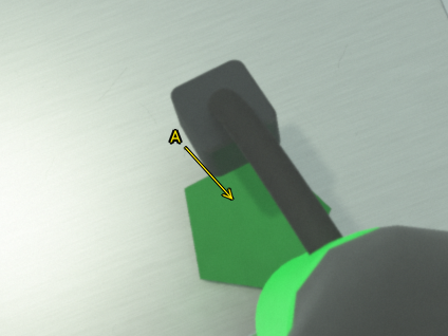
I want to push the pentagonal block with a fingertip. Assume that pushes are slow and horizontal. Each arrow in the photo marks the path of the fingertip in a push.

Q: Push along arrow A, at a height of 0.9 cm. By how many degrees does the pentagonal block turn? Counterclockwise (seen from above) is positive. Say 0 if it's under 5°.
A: 0
